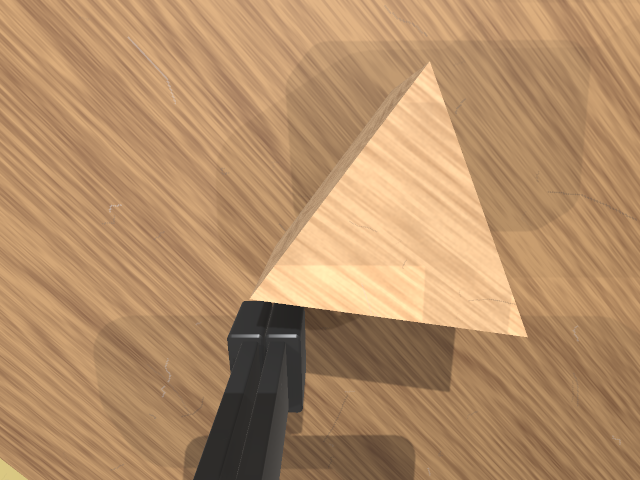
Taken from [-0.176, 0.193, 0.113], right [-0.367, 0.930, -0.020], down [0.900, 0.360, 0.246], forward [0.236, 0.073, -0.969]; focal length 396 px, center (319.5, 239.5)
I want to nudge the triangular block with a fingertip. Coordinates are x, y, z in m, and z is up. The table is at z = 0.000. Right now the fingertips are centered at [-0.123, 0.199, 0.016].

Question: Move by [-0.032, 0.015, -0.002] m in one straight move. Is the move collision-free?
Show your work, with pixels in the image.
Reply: Path of the gripper's tip: [274, 336] to [370, 249]
Height above the table: 0.016 m to 0.014 m
After 0.013 m, a finger hits the triangular block at [336, 269].
Answer: No
